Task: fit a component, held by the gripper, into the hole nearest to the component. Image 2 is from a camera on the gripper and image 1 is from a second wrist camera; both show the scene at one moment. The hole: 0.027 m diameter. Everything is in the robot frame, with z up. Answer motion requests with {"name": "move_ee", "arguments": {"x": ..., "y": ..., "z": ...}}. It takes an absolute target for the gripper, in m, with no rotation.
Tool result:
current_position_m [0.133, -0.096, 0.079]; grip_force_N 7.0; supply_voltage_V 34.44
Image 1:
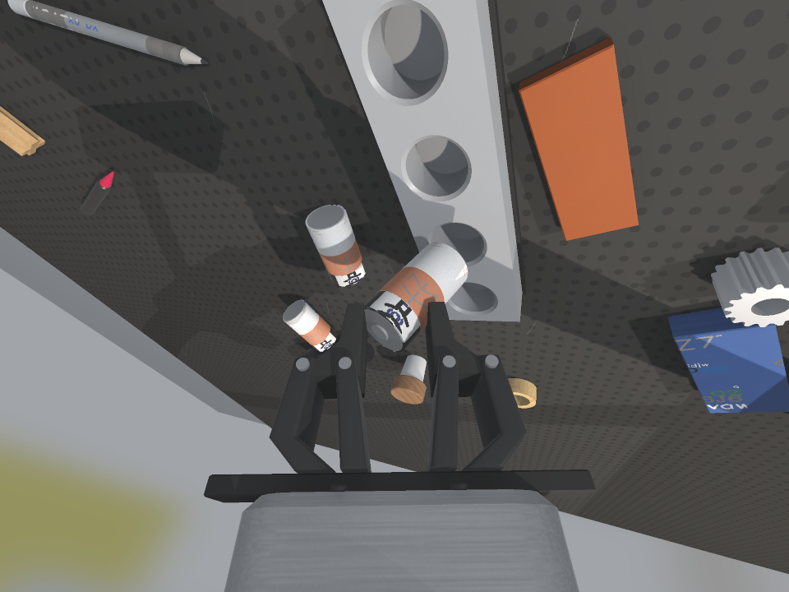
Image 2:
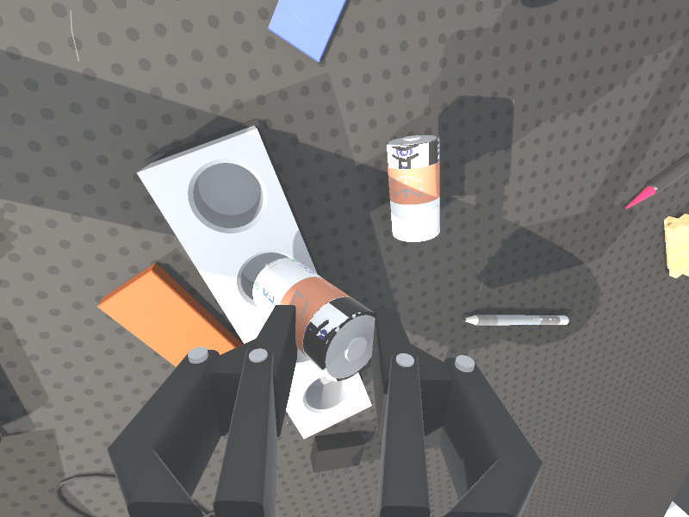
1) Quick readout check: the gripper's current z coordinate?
0.079
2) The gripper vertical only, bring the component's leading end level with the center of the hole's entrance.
{"name": "move_ee", "arguments": {"x": 0.133, "y": -0.096, "z": 0.068}}
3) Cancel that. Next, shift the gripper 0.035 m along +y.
{"name": "move_ee", "arguments": {"x": 0.133, "y": -0.061, "z": 0.079}}
